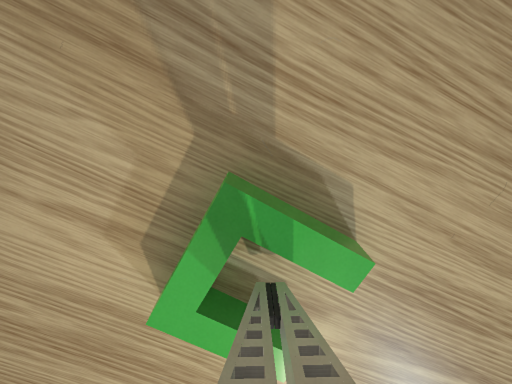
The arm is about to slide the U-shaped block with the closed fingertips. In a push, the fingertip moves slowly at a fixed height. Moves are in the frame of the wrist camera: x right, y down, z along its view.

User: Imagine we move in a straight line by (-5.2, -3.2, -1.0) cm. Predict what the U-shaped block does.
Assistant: It slides along with almost no turn.

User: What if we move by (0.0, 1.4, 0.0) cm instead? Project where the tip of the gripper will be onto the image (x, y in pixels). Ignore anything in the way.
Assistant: (270, 316)

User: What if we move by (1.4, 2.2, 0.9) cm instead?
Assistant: (296, 323)
